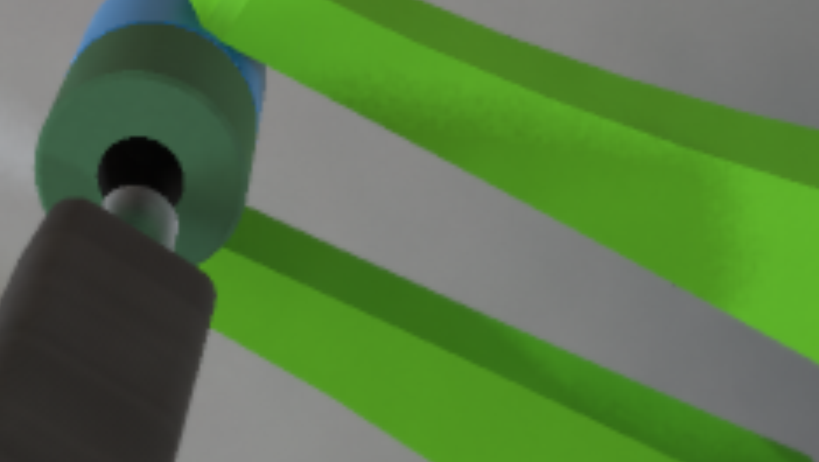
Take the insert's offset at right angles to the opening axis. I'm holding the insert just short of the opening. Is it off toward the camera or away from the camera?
It's off away from the camera.
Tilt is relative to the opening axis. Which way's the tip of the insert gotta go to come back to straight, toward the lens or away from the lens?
Away
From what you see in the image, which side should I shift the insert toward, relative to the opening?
The left
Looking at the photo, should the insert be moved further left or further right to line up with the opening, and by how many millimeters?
Further left, 0.6 mm
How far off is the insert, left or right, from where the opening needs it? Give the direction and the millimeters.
0.6 mm right
